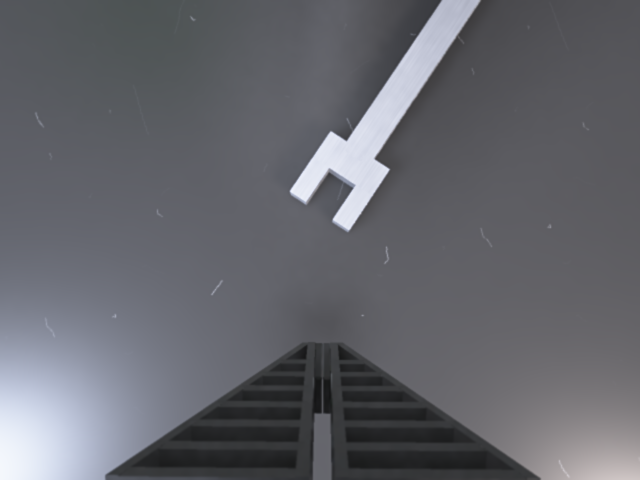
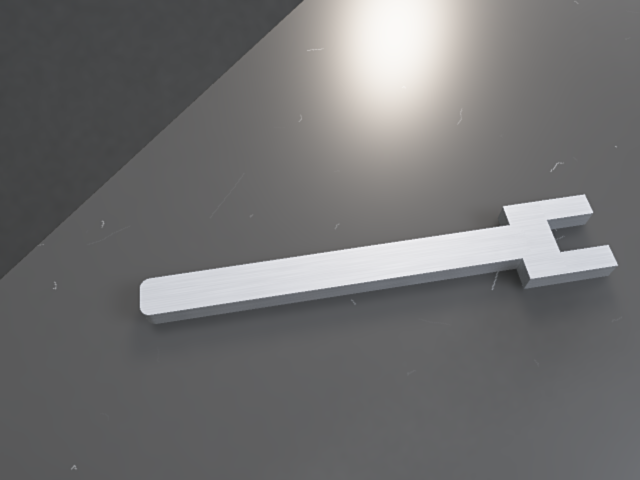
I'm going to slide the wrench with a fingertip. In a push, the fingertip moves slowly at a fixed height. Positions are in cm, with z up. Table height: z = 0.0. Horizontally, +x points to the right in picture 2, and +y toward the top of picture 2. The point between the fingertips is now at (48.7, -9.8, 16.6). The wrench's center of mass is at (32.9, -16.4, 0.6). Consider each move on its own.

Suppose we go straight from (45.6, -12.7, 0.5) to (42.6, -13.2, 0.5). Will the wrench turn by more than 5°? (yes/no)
no

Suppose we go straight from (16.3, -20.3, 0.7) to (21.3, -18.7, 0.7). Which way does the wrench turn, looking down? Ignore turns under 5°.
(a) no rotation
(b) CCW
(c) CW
a

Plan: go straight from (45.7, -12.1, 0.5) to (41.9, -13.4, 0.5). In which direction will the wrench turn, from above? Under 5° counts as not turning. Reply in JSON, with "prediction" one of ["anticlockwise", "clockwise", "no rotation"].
{"prediction": "no rotation"}

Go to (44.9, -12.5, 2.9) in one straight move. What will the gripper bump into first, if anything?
Nothing

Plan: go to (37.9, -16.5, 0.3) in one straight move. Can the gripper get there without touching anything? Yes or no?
No

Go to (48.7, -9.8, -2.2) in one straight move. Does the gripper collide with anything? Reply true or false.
true
